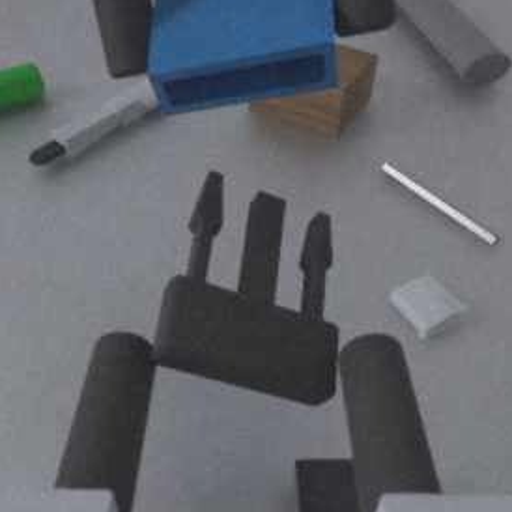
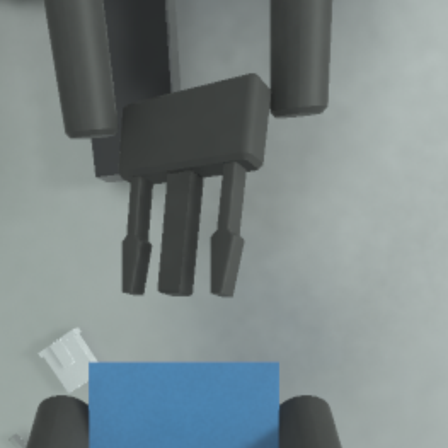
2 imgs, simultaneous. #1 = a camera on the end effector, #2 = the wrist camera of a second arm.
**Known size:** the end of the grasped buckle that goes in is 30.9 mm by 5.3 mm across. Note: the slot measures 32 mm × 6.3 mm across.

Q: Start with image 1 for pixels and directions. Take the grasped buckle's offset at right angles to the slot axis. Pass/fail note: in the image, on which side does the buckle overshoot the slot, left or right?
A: Right

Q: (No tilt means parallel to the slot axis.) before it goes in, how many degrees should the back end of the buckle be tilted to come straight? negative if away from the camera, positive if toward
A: -2.2°

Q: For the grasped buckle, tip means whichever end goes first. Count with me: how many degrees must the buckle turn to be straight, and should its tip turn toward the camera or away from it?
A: 2.2 degrees, toward the camera.

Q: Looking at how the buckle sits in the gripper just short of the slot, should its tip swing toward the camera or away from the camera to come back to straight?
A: Its tip should swing 2.2° toward the camera.

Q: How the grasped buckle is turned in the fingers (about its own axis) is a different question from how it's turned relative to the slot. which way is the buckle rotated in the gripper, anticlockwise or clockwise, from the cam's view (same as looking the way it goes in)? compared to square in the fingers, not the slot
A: clockwise

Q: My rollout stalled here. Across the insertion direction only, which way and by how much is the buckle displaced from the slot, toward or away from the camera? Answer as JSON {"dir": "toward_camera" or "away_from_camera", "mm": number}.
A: {"dir": "away_from_camera", "mm": 15.5}

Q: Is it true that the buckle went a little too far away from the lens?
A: Yes

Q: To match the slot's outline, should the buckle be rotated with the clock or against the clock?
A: against

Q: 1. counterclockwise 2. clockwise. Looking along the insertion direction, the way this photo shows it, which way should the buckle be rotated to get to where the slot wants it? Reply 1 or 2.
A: 1

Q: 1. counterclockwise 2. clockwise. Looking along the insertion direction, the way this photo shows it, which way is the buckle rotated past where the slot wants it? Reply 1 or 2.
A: 2

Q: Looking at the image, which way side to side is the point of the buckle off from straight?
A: Right

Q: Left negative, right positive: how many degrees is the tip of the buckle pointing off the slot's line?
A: 6.1°
